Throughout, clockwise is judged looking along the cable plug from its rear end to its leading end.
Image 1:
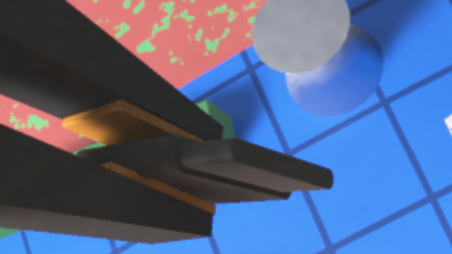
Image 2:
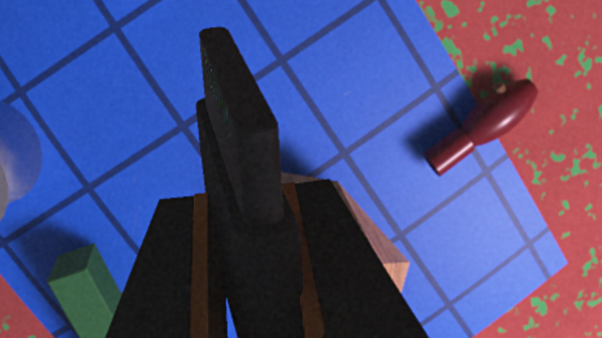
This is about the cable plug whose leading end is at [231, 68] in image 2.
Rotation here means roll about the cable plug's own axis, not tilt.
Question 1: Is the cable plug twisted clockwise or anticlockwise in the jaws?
Clockwise

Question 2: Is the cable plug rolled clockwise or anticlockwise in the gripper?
Clockwise
